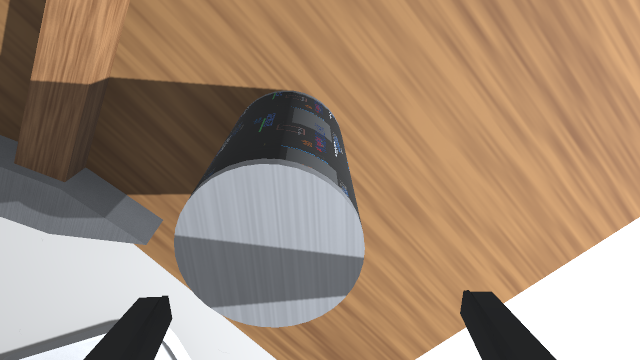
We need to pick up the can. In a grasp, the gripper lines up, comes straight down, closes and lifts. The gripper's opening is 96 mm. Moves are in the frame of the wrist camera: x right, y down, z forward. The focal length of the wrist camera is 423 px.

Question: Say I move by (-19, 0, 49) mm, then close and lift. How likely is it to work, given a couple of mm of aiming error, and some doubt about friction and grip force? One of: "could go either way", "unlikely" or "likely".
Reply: unlikely

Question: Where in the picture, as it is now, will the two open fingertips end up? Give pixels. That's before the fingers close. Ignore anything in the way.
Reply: (165, 273) and (381, 269)
